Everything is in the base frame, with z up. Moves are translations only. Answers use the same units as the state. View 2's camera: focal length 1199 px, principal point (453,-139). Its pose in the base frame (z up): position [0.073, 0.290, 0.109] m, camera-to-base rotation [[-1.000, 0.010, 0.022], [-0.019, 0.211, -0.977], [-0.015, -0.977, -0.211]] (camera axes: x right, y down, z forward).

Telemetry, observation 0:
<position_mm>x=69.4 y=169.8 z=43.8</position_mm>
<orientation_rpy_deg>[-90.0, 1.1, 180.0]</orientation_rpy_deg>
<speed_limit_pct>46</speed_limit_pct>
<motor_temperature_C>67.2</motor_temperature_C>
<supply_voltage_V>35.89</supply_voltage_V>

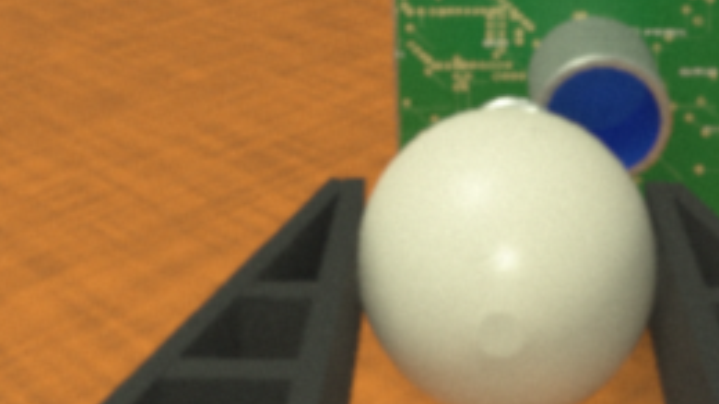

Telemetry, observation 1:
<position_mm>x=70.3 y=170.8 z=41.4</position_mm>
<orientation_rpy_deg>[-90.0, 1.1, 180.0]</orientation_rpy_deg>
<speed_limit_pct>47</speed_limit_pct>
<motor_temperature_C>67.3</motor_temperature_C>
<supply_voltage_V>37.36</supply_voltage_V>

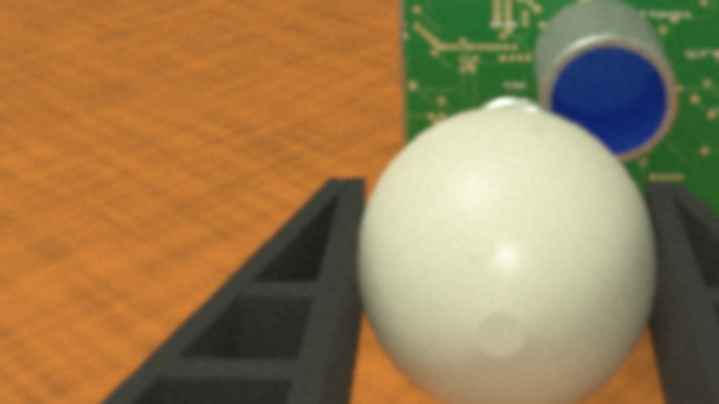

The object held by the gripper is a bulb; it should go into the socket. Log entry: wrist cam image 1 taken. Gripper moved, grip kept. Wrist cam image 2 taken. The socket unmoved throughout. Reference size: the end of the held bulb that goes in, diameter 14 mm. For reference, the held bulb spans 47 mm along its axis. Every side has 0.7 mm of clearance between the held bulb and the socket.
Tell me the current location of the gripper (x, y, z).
x=70.3 y=170.8 z=41.4
